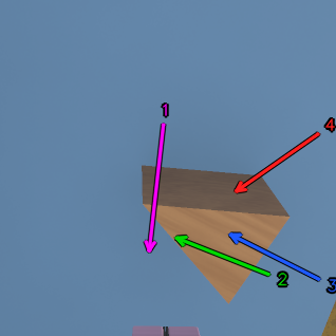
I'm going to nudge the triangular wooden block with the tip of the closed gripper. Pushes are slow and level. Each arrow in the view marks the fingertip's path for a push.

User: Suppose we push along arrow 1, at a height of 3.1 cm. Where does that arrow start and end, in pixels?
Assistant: From (163, 124) to (149, 250)

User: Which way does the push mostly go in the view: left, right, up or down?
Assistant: down

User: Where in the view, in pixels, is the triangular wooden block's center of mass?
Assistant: (212, 218)

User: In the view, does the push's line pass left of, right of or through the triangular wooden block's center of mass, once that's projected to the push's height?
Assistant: Left of it

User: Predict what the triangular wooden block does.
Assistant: It slides, and turns counterclockwise by about 60° (seen from above).
